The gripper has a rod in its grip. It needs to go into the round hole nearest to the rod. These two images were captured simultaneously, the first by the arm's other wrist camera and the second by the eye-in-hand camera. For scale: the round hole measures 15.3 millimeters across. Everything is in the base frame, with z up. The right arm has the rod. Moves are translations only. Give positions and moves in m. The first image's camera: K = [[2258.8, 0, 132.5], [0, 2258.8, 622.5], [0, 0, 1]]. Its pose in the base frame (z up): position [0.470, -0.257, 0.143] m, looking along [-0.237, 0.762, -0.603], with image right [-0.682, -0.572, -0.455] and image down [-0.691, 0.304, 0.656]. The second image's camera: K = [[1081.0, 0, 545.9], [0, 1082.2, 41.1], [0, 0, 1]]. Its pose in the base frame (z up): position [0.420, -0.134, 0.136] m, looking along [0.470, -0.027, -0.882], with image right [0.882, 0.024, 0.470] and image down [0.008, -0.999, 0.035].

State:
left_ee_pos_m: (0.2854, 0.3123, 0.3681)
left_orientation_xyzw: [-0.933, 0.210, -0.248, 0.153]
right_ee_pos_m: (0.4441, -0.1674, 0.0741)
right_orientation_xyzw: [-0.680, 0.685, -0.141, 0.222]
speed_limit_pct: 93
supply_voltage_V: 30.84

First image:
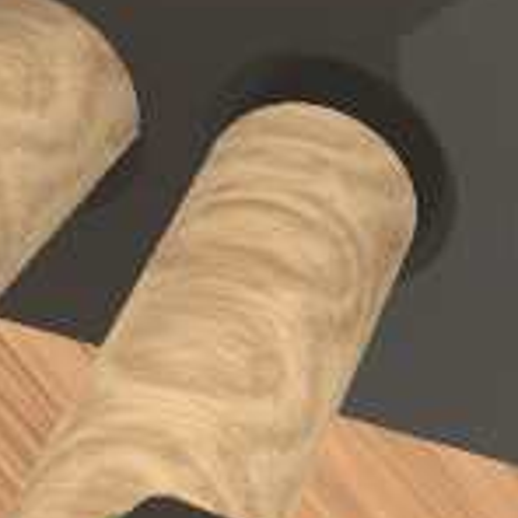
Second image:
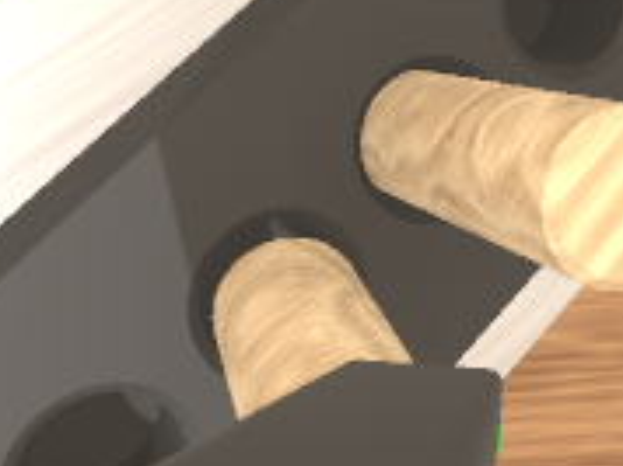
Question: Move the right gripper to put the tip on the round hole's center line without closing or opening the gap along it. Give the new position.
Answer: (0.4441, -0.1674, 0.0741)
